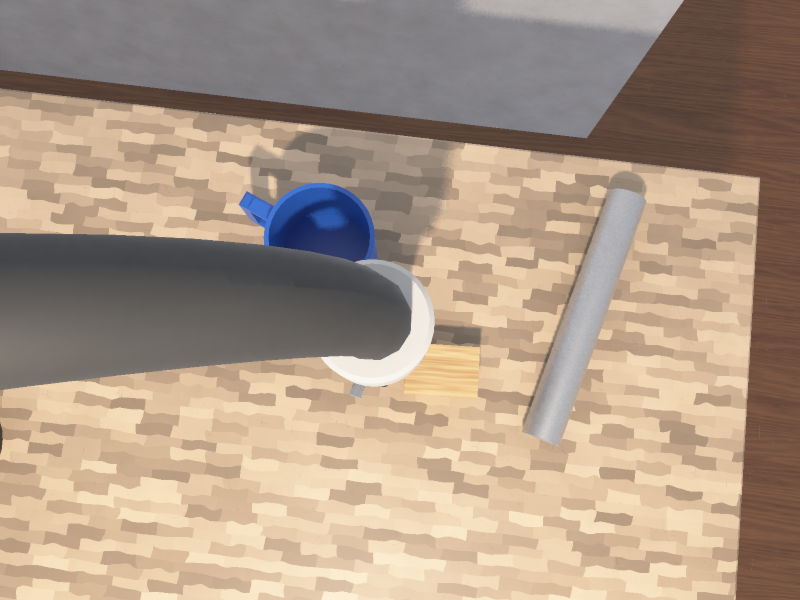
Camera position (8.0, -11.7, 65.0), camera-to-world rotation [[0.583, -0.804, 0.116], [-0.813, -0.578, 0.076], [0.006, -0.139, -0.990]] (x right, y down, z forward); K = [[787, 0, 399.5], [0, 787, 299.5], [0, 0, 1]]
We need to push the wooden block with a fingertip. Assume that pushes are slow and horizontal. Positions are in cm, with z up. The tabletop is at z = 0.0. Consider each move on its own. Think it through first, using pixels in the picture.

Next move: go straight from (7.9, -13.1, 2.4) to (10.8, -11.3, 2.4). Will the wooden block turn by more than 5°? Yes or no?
Center of mass: (441, 370)
Path: (407, 421) to (410, 378)
Looking along the push, its line passes 2.4 cm left of the center of mass.
Pushing on the left turns it clockwise.
Answer: Yes

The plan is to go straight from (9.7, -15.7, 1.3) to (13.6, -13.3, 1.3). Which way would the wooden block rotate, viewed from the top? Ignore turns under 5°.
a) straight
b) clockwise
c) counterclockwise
Center of mass: (441, 370)
Path: (448, 421) to (451, 364)
Looking along the push, its line passes 0.8 cm right of the center of mass.
Pushing on the right turns it counterclockwise.
Answer: c

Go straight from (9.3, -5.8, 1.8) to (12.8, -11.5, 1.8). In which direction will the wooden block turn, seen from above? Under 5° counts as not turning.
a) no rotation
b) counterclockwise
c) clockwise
Center of mass: (441, 370)
Path: (344, 353) to (428, 359)
Looking along the push, its line passes 0.8 cm left of the center of mass.
Pushing on the left turns it clockwise.
Answer: c

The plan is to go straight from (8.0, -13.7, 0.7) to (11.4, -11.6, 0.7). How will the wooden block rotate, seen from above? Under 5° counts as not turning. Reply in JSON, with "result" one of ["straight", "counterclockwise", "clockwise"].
Center of mass: (441, 370)
Path: (415, 424) to (418, 375)
Looking along the push, its line passes 1.8 cm left of the center of mass.
Pushing on the left turns it clockwise.
Answer: {"result": "clockwise"}

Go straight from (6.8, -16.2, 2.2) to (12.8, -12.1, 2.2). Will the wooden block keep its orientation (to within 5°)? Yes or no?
Center of mass: (441, 370)
Path: (432, 456) to (433, 363)
Looking along the push, its line passes 0.7 cm left of the center of mass.
Pushing on the left turns it clockwise.
Answer: No
